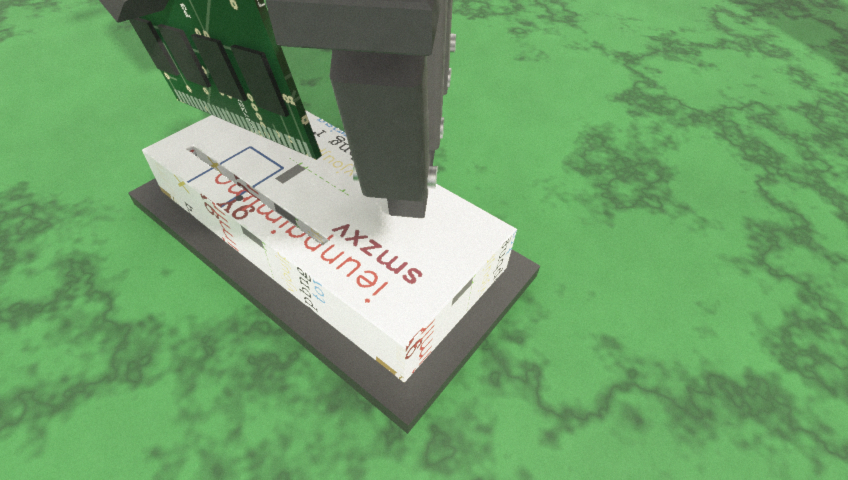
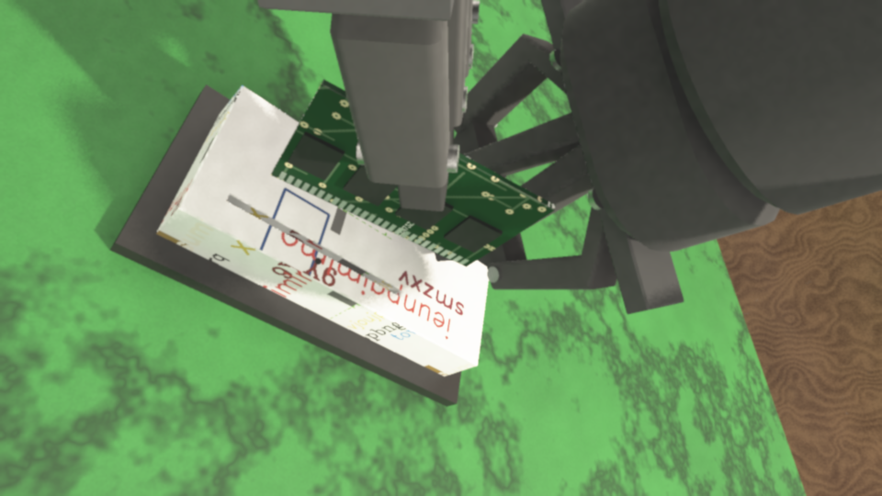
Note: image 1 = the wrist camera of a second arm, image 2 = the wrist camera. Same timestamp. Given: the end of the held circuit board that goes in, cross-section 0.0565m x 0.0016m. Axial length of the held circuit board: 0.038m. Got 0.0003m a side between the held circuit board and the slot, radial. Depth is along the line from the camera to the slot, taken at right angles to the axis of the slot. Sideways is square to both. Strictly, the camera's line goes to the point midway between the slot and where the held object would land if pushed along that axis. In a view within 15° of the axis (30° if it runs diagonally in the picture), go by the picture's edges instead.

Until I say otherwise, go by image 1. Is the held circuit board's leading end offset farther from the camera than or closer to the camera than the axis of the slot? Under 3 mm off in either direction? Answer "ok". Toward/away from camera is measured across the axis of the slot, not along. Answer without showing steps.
ok
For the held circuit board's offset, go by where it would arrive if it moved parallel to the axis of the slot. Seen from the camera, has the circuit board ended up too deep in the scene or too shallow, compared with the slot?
Too shallow
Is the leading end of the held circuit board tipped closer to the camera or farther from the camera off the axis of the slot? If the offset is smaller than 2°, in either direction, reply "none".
Closer
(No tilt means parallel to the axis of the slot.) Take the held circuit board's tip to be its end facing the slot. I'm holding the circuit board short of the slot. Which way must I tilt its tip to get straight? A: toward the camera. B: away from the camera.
B
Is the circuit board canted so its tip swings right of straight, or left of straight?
Right
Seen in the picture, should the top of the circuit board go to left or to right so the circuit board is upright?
right
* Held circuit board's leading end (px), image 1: (241, 125)
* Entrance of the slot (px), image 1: (252, 190)
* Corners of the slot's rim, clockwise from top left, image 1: (187, 149), (193, 145), (328, 239), (322, 244)
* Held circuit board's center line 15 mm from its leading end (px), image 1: (211, 65)
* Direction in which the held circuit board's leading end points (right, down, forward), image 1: [0.15, 0.68, 0.71]
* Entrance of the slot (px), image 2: (321, 249)
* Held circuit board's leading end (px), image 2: (374, 221)
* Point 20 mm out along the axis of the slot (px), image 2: (361, 221)
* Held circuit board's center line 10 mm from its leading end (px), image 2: (390, 205)
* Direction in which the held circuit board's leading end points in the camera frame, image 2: [-0.48, 0.36, 0.80]
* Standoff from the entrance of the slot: 22 mm
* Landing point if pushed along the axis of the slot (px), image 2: (330, 251)
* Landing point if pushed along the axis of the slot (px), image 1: (260, 193)
